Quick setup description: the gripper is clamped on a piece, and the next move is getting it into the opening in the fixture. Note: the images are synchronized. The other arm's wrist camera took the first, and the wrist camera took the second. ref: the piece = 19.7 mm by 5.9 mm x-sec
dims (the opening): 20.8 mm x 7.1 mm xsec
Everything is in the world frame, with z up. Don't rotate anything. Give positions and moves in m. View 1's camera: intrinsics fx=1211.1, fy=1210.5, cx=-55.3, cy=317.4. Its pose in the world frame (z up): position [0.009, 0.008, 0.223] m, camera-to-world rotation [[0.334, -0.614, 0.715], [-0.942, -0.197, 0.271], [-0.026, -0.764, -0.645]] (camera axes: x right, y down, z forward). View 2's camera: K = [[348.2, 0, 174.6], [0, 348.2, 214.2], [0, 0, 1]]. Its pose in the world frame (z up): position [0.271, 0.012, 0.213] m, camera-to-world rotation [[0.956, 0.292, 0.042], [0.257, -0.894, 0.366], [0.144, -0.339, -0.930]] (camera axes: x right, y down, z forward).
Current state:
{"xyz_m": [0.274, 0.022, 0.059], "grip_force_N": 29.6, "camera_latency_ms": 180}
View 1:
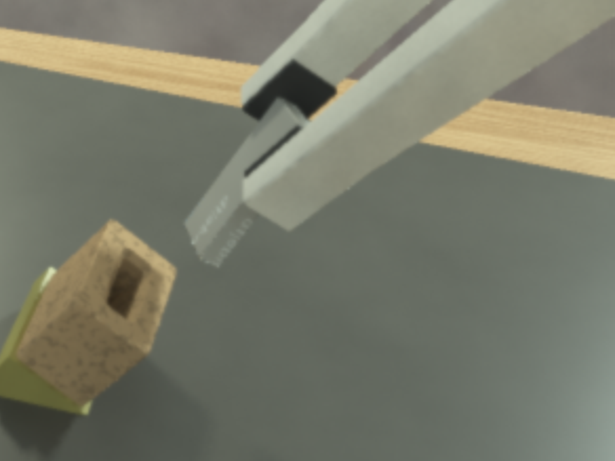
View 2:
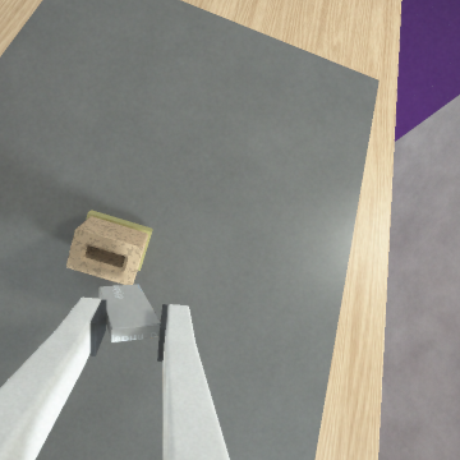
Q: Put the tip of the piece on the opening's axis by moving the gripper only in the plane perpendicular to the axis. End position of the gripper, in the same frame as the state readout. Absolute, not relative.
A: [0.261, 0.029, 0.064]
